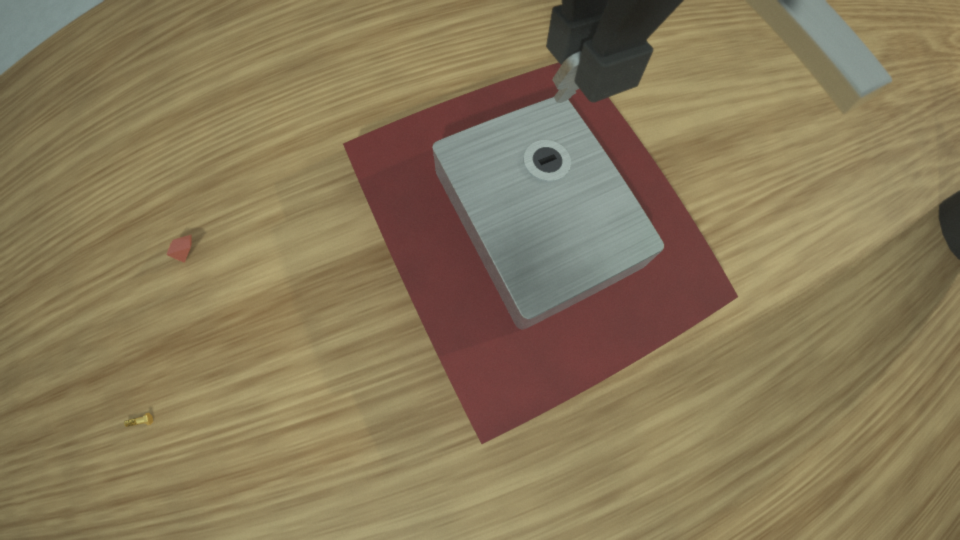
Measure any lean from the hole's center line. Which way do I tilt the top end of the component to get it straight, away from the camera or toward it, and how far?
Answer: Away from the camera, 14 degrees

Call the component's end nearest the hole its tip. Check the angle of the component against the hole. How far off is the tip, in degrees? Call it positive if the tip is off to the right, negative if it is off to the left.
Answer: -10°

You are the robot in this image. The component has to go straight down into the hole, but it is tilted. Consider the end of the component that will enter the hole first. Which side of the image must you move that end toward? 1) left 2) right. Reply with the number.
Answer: 2

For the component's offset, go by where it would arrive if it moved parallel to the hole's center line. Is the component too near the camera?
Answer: No

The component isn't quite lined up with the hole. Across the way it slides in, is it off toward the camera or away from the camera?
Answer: away

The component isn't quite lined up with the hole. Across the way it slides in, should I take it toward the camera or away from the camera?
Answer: toward

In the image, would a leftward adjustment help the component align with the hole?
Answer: No
